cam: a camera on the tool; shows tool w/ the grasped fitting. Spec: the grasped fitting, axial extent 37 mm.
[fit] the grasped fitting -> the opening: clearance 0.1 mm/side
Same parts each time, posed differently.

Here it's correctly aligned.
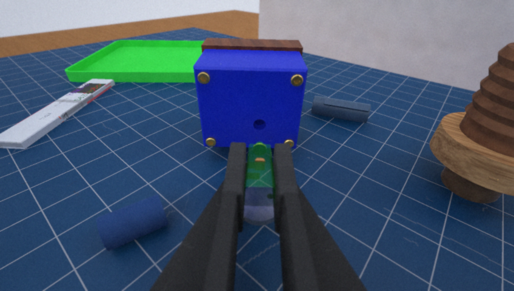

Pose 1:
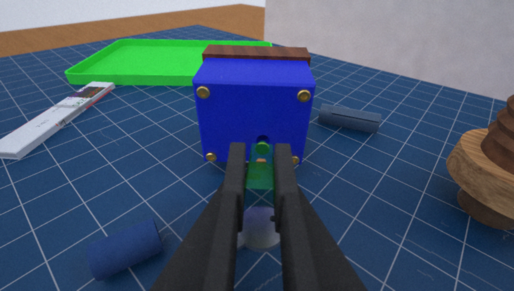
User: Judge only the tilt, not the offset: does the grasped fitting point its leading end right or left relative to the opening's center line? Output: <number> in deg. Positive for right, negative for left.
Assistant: 1

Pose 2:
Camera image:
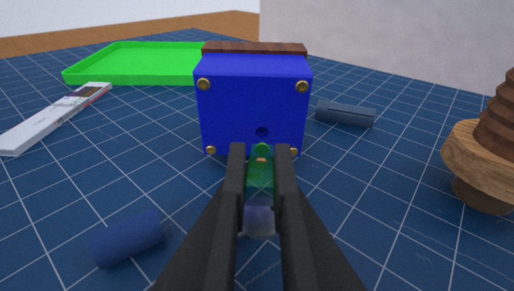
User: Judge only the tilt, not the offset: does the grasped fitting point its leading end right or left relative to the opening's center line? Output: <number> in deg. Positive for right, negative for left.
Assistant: 3

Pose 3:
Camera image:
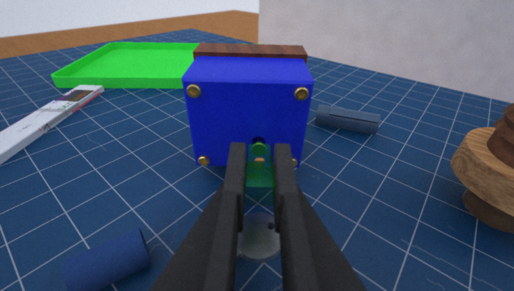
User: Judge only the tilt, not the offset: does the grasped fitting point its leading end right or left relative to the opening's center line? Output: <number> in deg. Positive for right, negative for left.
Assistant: -1

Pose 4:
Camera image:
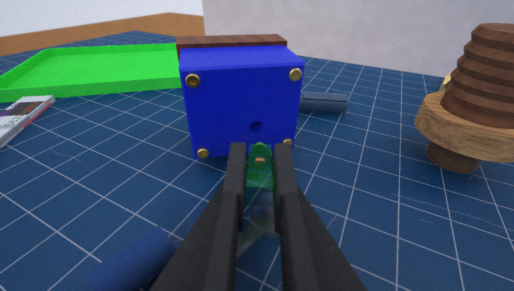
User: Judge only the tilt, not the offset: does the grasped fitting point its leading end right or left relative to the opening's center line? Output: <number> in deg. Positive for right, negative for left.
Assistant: 13
